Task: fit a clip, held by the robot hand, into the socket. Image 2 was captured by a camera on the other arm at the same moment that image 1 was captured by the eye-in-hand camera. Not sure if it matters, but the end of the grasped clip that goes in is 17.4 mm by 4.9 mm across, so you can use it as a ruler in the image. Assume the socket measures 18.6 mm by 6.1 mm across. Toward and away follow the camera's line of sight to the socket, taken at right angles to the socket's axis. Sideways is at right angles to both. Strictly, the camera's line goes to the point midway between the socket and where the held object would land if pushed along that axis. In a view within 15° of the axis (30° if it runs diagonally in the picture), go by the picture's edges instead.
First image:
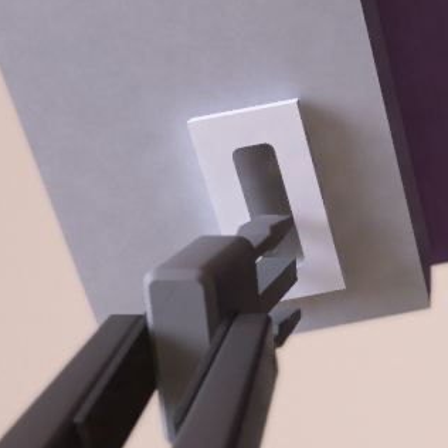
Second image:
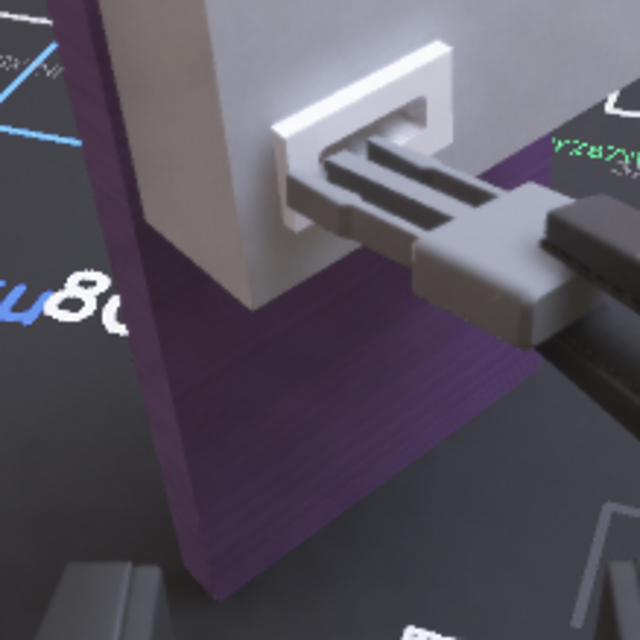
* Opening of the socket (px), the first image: [269, 208]
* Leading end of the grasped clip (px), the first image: [280, 268]
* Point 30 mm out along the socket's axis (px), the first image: [231, 278]
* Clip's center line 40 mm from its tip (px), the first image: [186, 364]
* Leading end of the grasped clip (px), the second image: [332, 170]
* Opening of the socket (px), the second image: [374, 139]
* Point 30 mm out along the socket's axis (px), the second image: [542, 248]
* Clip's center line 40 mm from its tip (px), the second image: [587, 288]
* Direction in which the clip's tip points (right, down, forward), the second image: [-0.70, -0.34, 0.63]
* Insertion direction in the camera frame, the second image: [-0.65, -0.46, 0.61]
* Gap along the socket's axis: 2 mm
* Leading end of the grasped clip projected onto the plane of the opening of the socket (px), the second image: [324, 165]
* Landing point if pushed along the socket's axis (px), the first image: [282, 264]

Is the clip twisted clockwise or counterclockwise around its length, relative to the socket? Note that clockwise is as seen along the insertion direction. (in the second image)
Clockwise

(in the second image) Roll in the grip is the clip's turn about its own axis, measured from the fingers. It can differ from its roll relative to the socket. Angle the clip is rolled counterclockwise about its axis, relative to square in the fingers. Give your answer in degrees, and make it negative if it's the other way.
-0.2

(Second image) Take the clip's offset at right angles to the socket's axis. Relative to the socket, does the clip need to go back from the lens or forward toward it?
Back from the lens, 6 mm.

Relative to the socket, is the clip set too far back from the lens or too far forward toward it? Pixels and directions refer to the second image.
Too far forward toward the lens, 6 mm.

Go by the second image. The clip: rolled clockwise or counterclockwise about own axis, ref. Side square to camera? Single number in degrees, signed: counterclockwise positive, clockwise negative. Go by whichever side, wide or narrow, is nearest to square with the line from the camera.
36.0

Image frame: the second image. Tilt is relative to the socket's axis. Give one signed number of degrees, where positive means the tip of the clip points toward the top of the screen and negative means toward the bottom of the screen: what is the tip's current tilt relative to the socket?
-7.4

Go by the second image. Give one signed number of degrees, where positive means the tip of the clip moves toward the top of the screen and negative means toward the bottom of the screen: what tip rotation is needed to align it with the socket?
7.4

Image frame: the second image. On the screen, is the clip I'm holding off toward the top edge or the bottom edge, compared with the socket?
bottom

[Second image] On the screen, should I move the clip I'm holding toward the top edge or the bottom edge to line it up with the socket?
top

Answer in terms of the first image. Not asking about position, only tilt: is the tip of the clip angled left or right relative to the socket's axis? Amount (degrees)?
Right, 7.6°

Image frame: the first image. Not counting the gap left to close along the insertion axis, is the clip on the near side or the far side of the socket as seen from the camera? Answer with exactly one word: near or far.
far

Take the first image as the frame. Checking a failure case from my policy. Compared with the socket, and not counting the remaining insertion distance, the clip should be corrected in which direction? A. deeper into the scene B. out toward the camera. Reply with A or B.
B
